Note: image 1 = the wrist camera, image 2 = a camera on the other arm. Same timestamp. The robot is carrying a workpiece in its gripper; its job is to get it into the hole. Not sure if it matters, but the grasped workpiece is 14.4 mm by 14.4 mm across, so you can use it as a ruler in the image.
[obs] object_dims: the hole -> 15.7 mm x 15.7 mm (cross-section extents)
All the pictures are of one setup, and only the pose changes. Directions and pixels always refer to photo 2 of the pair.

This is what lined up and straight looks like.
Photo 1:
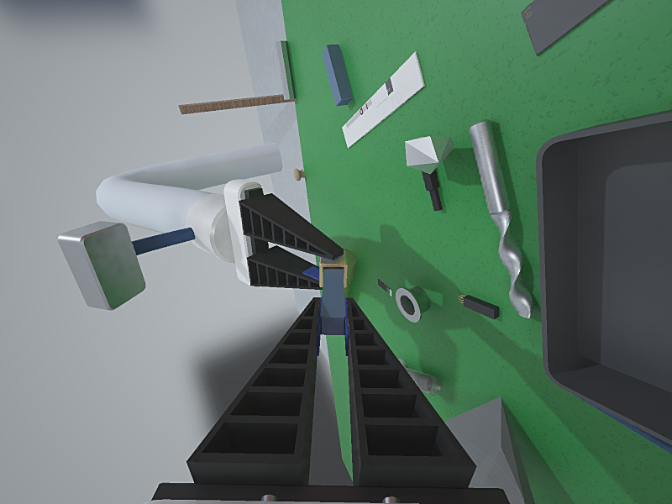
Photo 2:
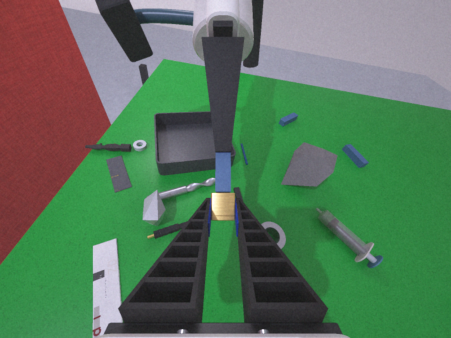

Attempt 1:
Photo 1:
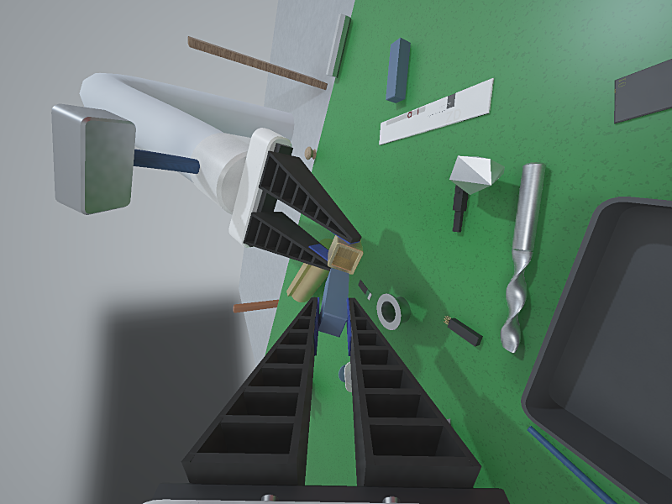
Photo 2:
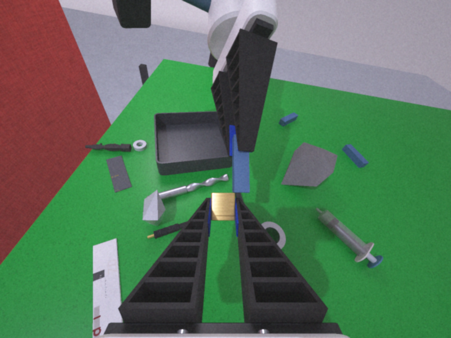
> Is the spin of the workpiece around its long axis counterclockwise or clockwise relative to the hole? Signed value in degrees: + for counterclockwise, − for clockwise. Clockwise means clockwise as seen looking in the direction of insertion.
4

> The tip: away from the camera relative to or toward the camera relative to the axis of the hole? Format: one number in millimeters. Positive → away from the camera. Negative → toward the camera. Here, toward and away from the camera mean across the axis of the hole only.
1.0

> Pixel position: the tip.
(240, 192)

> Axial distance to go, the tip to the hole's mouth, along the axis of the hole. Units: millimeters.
0.8 mm

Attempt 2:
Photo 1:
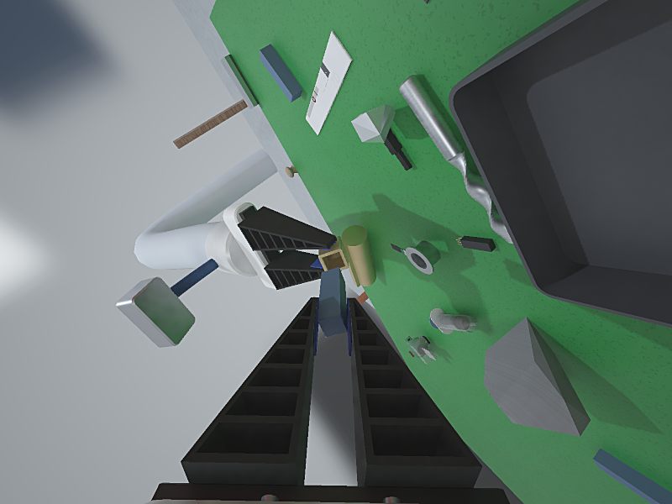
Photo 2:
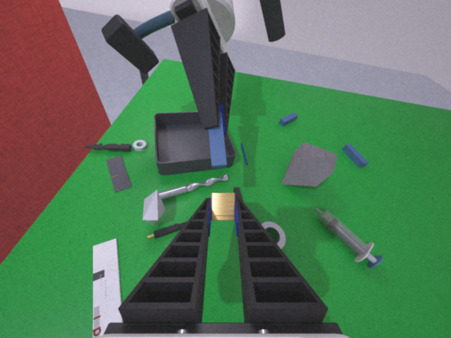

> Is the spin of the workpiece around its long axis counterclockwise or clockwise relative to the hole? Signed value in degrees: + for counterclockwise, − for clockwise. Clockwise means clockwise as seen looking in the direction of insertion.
-1

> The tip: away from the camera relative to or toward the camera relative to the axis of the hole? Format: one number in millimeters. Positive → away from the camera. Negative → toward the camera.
-0.1

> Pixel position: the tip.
(219, 167)

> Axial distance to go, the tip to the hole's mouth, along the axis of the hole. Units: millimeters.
25.8 mm

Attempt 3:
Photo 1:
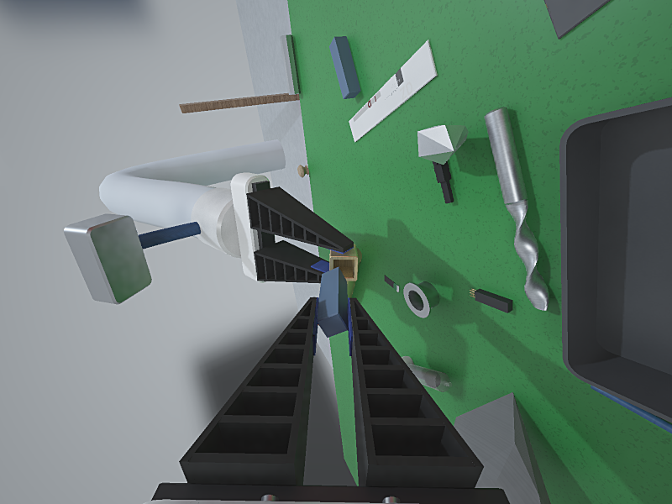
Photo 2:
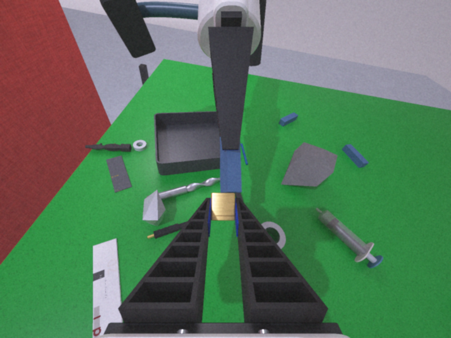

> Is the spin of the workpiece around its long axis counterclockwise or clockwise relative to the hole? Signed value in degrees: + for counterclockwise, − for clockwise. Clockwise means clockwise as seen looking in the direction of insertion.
28

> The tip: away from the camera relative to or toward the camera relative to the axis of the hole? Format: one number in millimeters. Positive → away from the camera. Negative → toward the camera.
-6.8

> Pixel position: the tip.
(230, 192)

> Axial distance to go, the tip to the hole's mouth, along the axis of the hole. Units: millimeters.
0.3 mm

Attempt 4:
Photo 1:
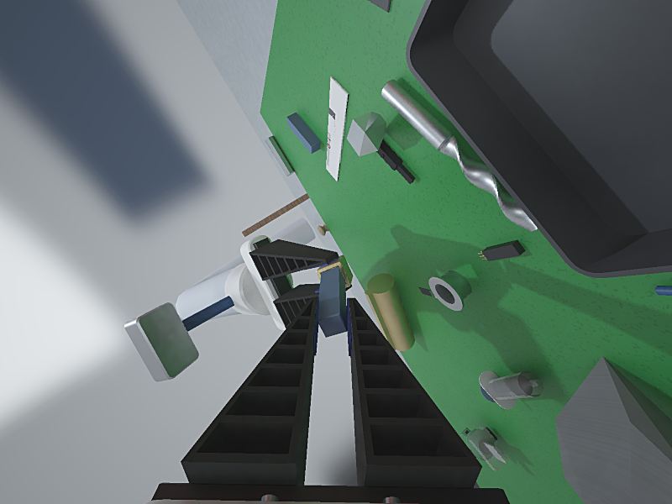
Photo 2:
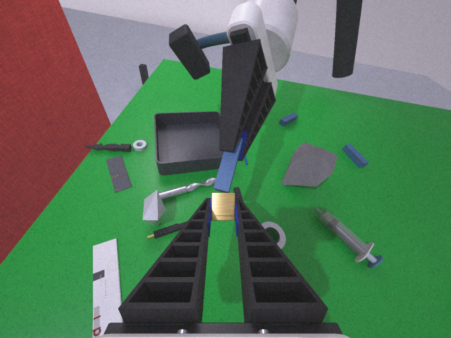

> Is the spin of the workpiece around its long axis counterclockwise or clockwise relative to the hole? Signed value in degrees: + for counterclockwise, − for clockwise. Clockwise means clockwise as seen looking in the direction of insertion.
-4

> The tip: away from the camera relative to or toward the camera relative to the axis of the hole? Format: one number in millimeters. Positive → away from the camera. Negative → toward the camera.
1.1

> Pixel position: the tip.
(221, 191)

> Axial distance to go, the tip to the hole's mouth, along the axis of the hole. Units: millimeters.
2.2 mm
